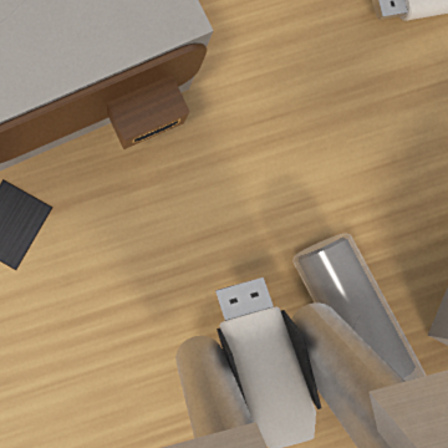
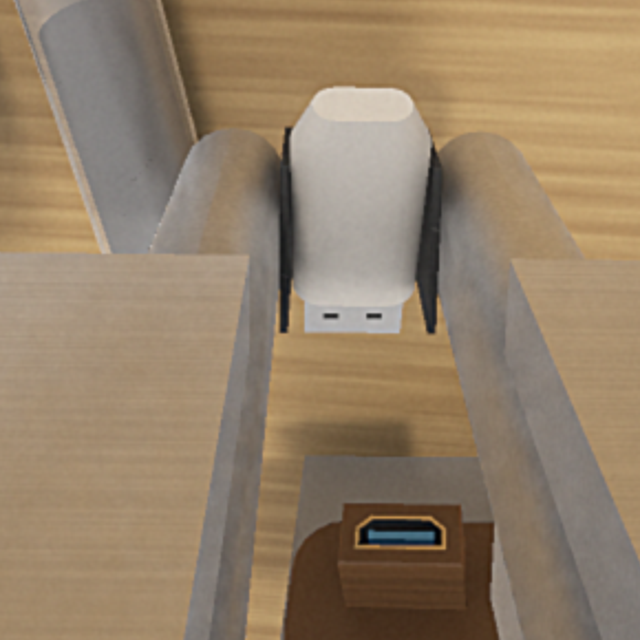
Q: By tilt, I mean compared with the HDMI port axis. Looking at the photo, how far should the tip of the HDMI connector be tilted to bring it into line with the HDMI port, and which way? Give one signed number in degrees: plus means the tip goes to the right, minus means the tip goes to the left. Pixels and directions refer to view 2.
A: 7°
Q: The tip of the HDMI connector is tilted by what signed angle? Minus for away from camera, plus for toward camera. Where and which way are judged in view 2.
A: -11°
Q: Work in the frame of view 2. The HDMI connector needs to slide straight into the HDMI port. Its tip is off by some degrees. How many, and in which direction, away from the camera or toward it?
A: 11 degrees, away from the camera.
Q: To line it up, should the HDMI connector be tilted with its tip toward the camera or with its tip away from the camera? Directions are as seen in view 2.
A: Tilt it 11° with its tip toward the camera.
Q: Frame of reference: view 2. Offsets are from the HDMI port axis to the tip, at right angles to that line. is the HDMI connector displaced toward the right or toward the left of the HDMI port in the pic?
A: toward the left
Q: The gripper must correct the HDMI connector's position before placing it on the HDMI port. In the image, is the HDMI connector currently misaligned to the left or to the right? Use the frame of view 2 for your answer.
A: To the left
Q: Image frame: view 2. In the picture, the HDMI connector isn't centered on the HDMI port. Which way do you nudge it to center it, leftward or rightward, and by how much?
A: Rightward, 3 mm
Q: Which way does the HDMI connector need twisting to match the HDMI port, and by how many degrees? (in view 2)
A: Clockwise, 5°
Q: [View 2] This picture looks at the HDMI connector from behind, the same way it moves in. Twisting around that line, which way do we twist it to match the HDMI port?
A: Clockwise.
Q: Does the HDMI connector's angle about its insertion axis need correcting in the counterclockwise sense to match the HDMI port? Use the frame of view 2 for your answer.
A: No.
